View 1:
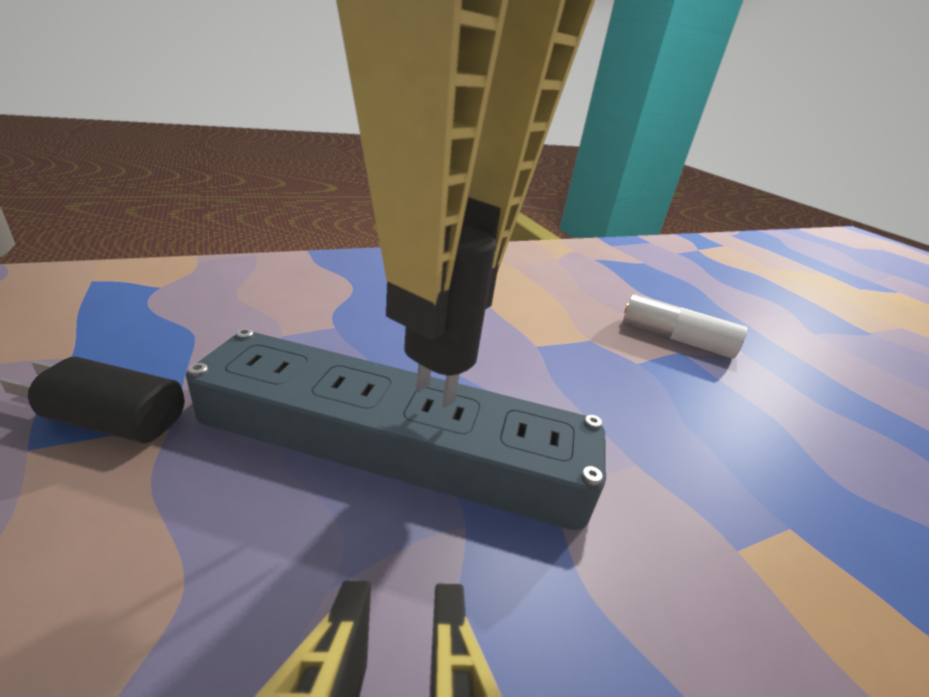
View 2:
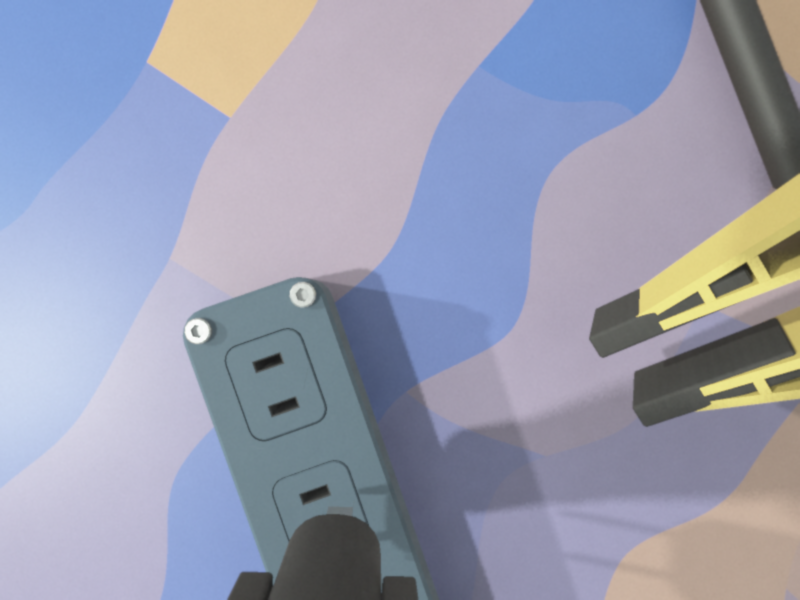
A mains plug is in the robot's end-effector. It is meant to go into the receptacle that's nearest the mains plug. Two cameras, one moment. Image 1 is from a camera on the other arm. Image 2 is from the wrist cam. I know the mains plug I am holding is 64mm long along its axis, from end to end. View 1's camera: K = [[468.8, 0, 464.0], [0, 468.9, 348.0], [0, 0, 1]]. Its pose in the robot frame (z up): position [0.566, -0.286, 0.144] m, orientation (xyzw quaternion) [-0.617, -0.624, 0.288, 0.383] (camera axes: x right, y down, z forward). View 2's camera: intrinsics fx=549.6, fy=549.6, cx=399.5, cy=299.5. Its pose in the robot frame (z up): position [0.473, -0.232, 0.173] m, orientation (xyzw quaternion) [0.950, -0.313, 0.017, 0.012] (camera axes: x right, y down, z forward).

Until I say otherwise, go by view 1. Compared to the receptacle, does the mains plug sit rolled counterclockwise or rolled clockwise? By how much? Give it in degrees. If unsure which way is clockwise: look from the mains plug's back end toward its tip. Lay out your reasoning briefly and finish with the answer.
Across its tip, its midline runs from [421, 388] to [450, 405]
Matched to the receptacle, that would run from [417, 391] to [453, 401]
So it's rolled about 22° clockwise
So: 22° clockwise

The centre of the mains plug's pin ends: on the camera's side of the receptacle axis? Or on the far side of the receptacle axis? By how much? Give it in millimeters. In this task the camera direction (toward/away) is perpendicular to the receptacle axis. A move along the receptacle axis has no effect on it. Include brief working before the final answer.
View 1: tip at [435, 396], receptacle at [442, 409]
View 2: tip at [339, 533], receptacle at [322, 516]
Let g be the gap along the axis, d the offset away from view 1's camera, and s the offset to the right in view 1
s ≈ -3.3 mm
In view 1 it looks 4.5 mm out along the axis: 0.76 g + 0.65 d + 0.01 s = 4.5
In view 2 it looks 5.2 mm across the axis (right is positive): -0.7 d - 0.71 s = 5.2
Solving: g = 9.5 mm, d = -4.1 mm
So: 4.1 mm to the camera's side

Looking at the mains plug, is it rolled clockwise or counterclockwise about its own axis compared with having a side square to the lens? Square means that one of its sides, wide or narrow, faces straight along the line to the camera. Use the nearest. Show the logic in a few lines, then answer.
Across its tip, its midline runs from [421, 388] to [450, 405]
Square to the camera, that would run from [416, 394] to [454, 398]
So it's rolled about 35° clockwise
So: clockwise

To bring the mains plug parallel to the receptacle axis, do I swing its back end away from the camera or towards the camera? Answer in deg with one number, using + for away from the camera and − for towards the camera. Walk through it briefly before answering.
If it were straight, the mains plug would be seen about 51° from end-on
It's seen about 51° from end-on
Its back end leans 51 - 51 = 0°
So: 0

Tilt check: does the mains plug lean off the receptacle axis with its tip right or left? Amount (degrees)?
0°

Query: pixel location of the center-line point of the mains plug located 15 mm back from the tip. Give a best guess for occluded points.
[439, 363]

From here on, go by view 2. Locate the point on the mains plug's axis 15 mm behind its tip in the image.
[334, 562]

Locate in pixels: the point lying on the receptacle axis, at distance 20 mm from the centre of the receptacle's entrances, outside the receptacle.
[314, 550]

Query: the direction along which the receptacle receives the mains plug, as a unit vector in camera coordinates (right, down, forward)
[-0.04, -0.01, 1.00]

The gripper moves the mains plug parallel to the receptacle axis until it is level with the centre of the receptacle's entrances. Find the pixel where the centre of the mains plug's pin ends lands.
[341, 518]

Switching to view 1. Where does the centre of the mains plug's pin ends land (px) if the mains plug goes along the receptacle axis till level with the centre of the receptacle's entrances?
[433, 415]
